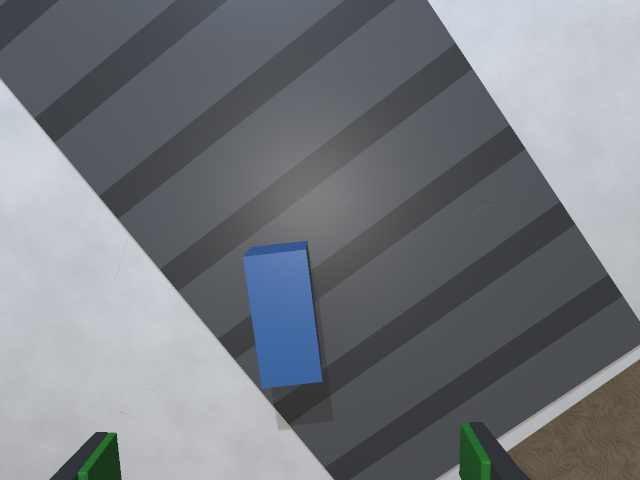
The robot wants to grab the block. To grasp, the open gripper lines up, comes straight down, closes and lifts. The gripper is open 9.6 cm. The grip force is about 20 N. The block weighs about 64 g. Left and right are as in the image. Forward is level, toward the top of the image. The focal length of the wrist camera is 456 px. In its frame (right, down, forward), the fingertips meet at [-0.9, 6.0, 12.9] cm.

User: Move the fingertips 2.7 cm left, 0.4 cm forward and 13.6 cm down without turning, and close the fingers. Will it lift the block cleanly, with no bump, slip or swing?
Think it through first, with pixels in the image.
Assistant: Open fingertips: [173, 301] and [340, 296]
Their height above the table: 1.1 cm
Way in: clear.
The fingers overlap it by 1.7 cm from their tips.
Width at the pads: 3.4 cm
Once gripped, the pads press on it about 5° from head-on.
Weight: about 64 g
Center of mass: [285, 312], 0.8 cm horizontally from the middle of where it's gripped
The pads can hold that.
Answer: Yes.

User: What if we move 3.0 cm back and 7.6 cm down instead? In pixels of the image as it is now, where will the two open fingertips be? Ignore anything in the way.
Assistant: [195, 412] and [405, 407]
